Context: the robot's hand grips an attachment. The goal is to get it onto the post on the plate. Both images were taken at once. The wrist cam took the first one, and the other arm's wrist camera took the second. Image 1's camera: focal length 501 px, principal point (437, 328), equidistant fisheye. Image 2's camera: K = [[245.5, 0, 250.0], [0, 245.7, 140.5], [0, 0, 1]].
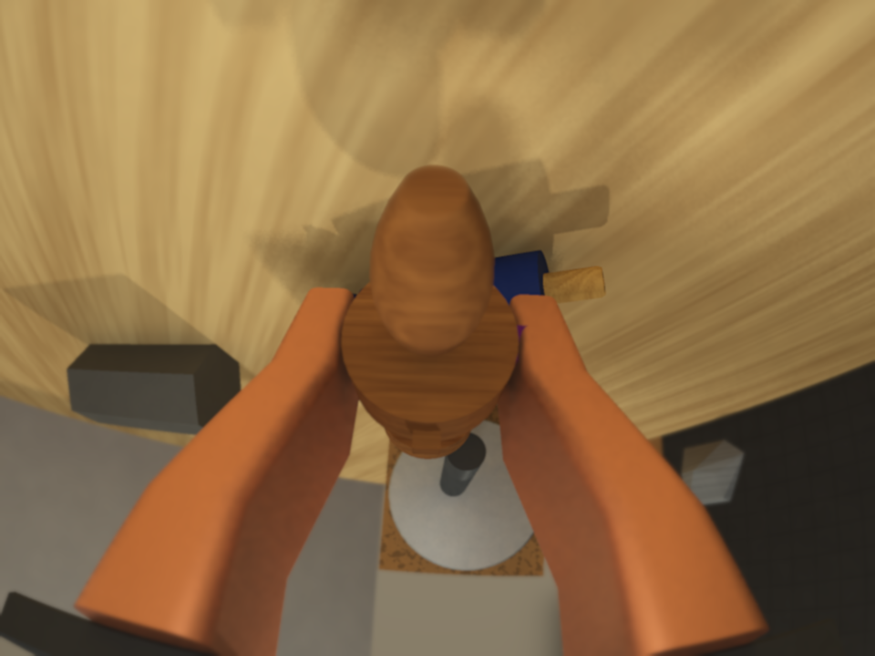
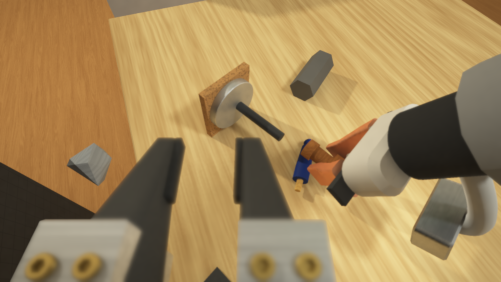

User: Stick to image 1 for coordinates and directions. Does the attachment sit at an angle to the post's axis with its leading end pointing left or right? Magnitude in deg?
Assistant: 0.0°
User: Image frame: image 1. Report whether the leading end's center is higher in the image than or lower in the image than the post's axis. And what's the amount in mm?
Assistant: 2.9 mm higher
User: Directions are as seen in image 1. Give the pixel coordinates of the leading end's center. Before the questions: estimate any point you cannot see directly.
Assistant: (428, 414)
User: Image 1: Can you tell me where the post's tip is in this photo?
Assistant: (466, 451)
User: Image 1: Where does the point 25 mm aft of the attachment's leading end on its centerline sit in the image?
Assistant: (429, 372)
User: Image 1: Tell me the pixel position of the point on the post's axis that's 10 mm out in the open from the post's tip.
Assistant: (469, 443)
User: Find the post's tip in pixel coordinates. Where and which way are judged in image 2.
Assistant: (281, 137)
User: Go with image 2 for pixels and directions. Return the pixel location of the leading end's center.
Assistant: (306, 146)
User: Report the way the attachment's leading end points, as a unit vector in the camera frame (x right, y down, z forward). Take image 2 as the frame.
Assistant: [-0.74, -0.59, 0.34]
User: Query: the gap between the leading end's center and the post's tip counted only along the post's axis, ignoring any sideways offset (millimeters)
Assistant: 25.0
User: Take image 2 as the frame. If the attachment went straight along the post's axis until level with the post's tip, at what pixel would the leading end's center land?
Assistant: (287, 132)
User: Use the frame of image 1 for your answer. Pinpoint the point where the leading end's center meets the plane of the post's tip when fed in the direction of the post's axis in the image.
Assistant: (427, 440)
